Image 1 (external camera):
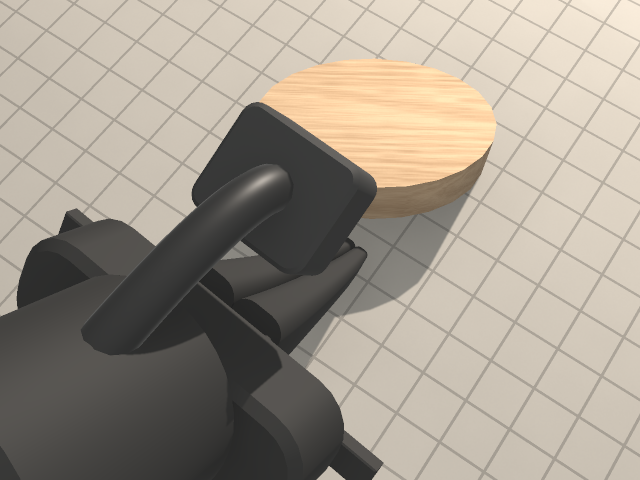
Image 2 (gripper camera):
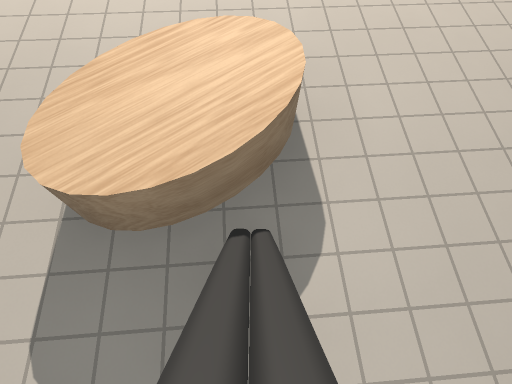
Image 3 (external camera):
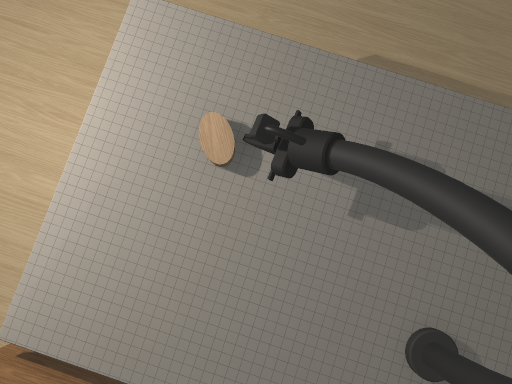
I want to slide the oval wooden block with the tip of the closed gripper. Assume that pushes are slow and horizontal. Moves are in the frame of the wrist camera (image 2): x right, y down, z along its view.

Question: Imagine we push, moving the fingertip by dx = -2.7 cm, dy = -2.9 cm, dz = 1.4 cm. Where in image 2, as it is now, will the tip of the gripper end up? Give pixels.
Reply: (179, 160)

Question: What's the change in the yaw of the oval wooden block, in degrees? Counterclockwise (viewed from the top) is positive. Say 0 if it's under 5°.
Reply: -18
